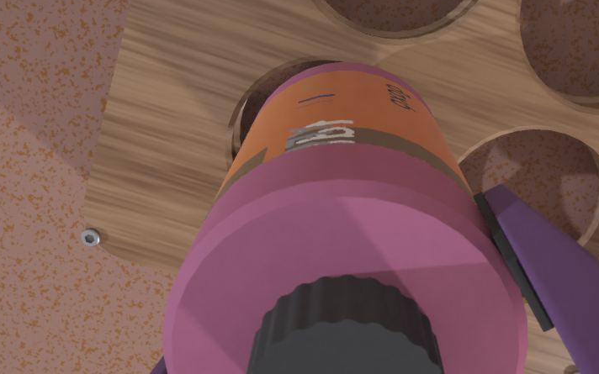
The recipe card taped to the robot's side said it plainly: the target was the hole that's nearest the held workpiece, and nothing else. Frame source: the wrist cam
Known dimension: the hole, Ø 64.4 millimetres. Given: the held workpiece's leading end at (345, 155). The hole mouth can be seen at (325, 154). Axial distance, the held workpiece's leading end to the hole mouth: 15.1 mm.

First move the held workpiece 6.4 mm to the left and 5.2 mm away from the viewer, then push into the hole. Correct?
Yes. It's already straight, so go ahead.
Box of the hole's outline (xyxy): [231, 61, 420, 239]
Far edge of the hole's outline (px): (322, 240)
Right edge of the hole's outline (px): (419, 157)
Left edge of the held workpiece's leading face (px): (255, 151)
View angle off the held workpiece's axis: 19°
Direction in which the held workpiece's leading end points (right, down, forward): [0.00, -0.28, 0.96]
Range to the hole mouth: 21.2 cm
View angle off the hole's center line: 19°
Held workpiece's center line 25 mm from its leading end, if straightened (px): (345, 184)
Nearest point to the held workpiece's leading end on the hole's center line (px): (324, 169)
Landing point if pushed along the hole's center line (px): (344, 140)
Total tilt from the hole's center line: 0°
